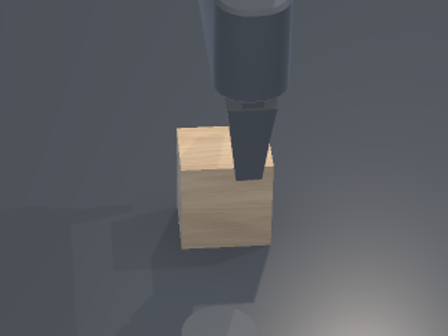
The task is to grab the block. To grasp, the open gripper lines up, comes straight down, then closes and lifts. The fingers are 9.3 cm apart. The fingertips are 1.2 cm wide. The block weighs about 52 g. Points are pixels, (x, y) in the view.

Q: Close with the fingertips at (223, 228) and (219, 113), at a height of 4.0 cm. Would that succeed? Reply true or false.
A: true
